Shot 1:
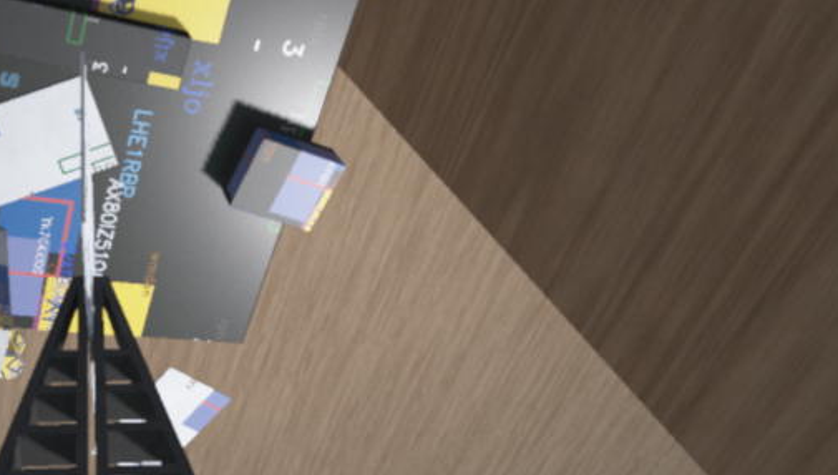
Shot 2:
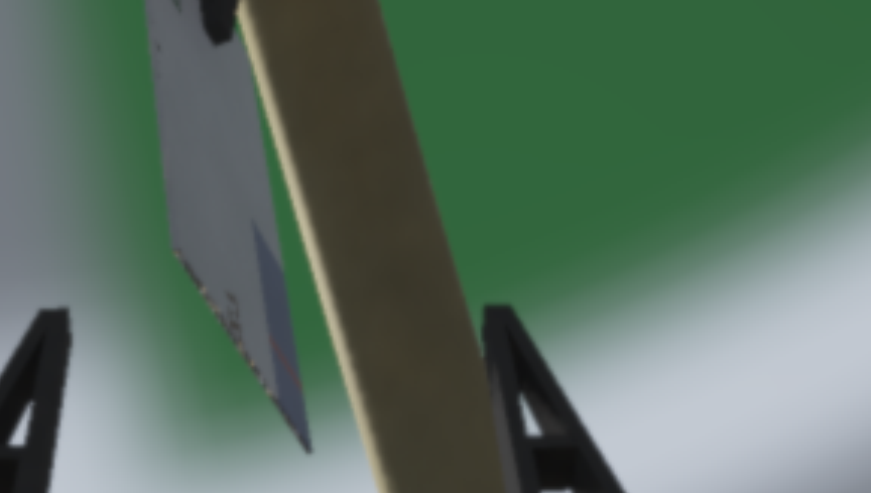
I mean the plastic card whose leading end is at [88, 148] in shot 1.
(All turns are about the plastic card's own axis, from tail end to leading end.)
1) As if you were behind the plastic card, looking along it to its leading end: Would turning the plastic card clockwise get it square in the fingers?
yes
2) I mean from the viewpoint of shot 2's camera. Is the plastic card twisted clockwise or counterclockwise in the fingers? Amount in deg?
clockwise, 3°
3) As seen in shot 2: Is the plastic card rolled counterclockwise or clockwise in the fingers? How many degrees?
clockwise, 3°
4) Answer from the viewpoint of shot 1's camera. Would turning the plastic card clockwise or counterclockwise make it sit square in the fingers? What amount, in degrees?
clockwise, 3°
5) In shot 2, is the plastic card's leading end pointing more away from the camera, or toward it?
toward
